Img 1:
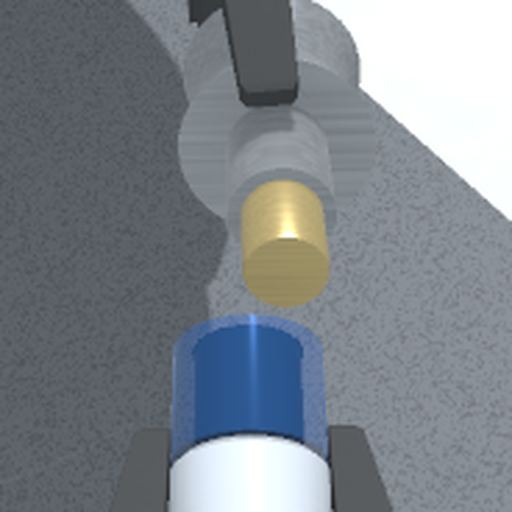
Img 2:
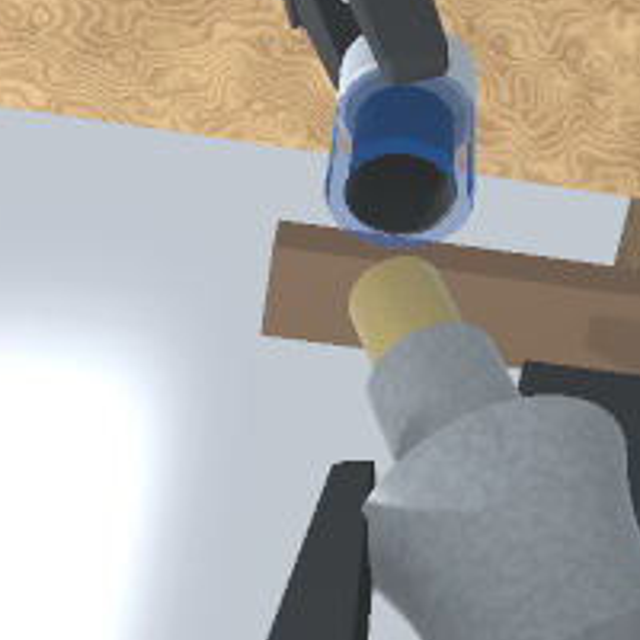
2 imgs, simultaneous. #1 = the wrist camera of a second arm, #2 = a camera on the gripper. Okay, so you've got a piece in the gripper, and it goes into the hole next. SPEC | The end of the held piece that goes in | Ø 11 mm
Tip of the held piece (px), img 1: x=286, y=272
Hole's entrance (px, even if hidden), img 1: x=248, y=353
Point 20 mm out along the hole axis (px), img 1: x=246, y=214
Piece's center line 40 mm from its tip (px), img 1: x=275, y=118
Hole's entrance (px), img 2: x=399, y=195
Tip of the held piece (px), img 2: x=393, y=291
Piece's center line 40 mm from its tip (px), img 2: x=529, y=579
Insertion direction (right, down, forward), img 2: [-0.01, -0.58, 0.82]
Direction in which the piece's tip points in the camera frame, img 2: [-0.38, -0.52, 0.76]
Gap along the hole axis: 0.0108 m
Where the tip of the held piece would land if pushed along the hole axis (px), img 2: x=398, y=225
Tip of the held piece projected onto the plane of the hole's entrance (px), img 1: x=289, y=350
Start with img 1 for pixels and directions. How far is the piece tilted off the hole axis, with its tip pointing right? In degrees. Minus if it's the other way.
0.8
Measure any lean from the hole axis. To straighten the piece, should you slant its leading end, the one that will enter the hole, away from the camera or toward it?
away
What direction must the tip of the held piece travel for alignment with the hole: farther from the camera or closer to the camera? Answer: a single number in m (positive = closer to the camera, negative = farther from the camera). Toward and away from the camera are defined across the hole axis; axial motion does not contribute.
-0.0004
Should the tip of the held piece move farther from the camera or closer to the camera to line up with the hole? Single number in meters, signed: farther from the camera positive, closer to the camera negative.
0.0004
